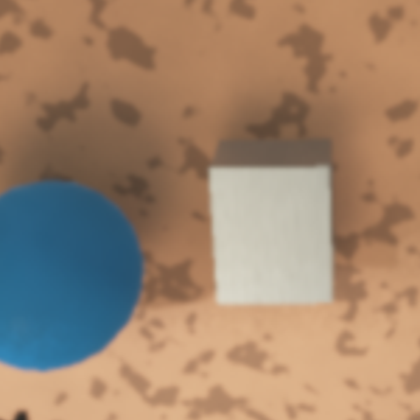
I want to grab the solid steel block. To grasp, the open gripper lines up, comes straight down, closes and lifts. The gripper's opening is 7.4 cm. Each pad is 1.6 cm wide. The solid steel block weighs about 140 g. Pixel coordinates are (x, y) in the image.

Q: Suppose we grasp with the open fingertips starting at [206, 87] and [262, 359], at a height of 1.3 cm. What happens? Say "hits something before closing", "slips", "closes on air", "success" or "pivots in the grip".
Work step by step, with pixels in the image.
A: Way in: clear.
The fingers overlap it by 0.5 cm from their tips.
Width at the pads: 3.7 cm
Once gripped, the pads press on it head-on.
Weight: about 140 g
Center of mass: [275, 220], 0.9 cm horizontally from the middle of where it's gripped
The pads can hold that.
Answer: success
